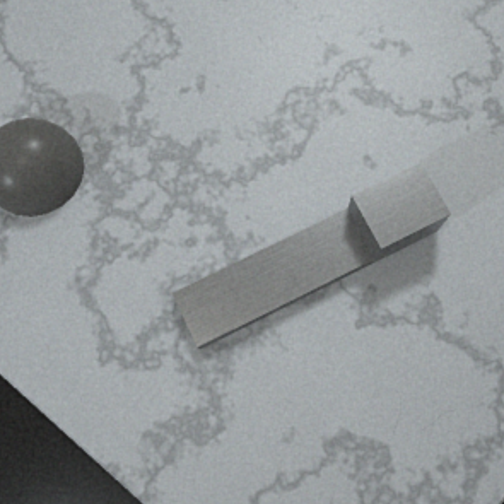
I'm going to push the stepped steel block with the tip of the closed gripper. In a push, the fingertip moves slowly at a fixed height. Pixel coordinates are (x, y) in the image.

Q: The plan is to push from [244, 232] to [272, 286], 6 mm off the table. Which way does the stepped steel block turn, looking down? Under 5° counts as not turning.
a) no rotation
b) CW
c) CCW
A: c
